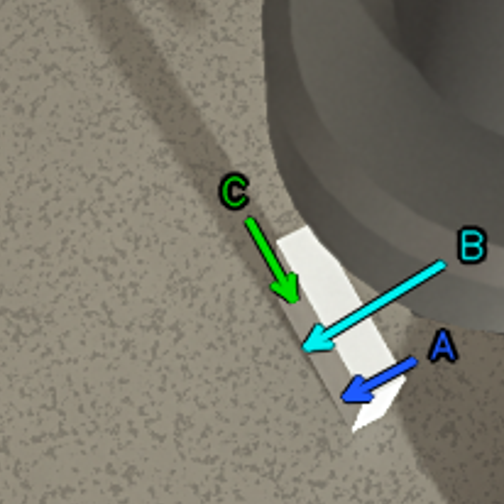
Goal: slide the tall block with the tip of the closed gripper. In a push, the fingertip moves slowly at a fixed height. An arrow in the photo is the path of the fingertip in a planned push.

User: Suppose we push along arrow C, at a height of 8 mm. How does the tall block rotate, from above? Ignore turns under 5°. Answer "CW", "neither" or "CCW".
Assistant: neither
